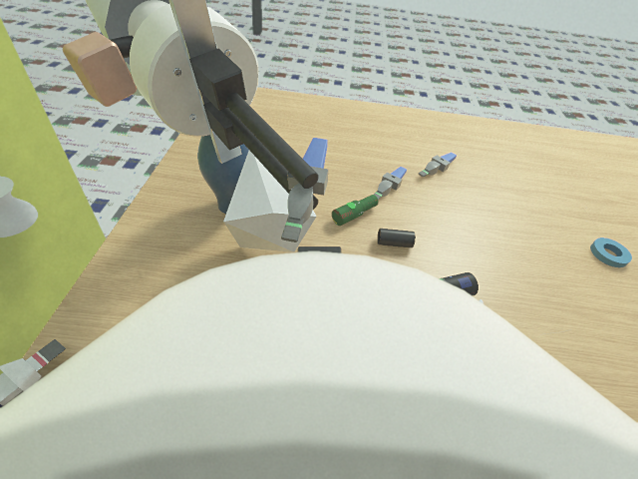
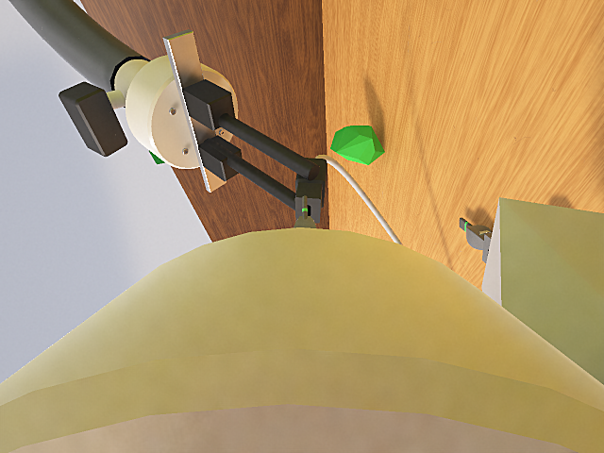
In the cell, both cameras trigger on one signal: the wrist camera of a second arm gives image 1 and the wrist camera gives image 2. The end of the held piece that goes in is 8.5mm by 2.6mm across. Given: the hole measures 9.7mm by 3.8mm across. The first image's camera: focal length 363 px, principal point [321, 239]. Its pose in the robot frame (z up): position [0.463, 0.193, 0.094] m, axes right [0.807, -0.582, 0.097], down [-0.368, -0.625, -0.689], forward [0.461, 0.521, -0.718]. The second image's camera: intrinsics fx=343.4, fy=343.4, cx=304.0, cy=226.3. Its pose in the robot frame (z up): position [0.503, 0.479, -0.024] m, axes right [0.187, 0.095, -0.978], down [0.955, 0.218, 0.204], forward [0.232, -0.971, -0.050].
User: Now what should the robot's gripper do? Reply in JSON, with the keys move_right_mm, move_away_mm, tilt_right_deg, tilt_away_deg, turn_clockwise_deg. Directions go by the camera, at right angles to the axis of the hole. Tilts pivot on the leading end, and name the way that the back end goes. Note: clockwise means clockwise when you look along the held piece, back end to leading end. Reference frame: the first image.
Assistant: {"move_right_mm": 15.1, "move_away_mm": 0.2, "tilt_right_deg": -12, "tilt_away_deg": -5, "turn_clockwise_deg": 0}
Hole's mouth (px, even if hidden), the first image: [319, 253]
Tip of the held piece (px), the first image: [289, 240]
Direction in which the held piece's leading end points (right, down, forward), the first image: [-0.21, 0.82, -0.54]
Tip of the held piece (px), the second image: [304, 200]
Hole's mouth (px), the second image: [307, 210]
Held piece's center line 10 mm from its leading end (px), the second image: [305, 216]
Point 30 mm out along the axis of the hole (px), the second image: [302, 251]
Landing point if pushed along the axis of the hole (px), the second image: [306, 191]
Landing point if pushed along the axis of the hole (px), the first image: [288, 252]
